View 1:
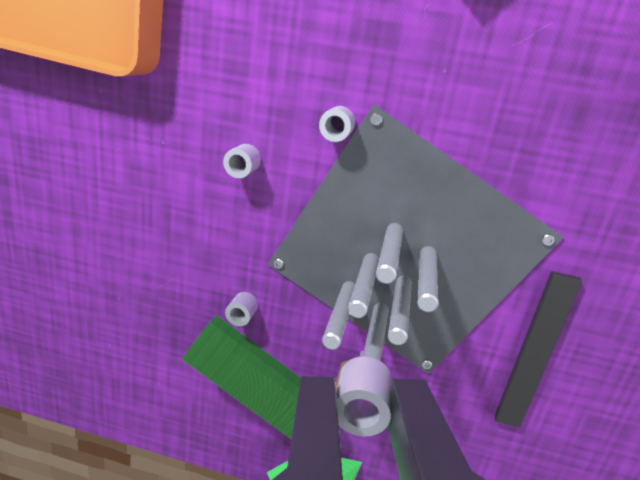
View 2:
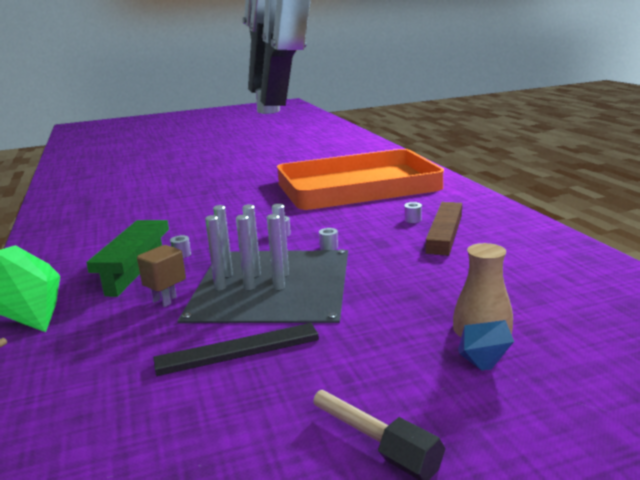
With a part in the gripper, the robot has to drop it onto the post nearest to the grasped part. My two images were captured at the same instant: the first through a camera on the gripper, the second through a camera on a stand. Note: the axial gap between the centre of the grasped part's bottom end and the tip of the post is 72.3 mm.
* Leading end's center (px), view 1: [366, 378]
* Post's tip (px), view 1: [385, 275]
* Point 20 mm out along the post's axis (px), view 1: [381, 296]
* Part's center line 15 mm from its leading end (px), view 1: [361, 411]
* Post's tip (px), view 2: [277, 205]
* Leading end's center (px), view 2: [268, 111]
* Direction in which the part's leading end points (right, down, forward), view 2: [0.03, 0.91, 0.41]
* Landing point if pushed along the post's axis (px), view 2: [276, 205]
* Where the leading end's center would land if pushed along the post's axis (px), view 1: [385, 277]

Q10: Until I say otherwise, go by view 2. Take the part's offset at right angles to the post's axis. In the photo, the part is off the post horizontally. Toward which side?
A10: The left side
